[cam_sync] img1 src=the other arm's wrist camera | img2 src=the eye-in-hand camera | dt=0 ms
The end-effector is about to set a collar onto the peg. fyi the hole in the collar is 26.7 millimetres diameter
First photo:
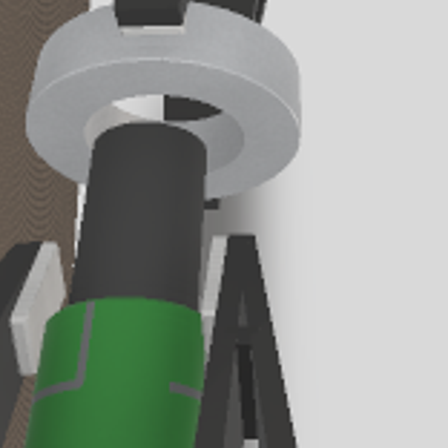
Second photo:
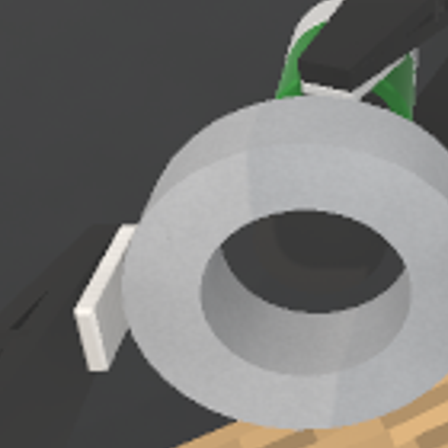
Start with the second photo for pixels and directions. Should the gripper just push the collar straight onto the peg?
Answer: Yes. It's lined up and straight, so push it straight on.
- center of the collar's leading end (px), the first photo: (165, 139)
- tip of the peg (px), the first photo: (150, 151)
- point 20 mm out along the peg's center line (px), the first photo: (161, 54)
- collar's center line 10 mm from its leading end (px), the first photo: (170, 89)
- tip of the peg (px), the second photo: (320, 240)
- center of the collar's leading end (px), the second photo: (318, 237)
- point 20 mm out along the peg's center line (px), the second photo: (301, 346)
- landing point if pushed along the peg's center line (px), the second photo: (319, 227)
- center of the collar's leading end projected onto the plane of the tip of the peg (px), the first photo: (164, 151)
